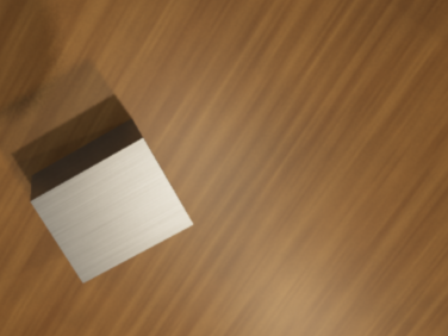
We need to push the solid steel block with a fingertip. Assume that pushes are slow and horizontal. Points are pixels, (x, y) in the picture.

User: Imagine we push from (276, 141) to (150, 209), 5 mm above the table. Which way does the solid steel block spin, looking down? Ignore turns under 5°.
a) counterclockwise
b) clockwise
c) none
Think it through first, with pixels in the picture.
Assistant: In the picture, it goes mostly left.
The center of mass is at (108, 198). Projected to the push's height, it's at (105, 189).
The push's line passes below the center of mass.
Pushing left, below the center of mass, turns it clockwise.
Answer: b
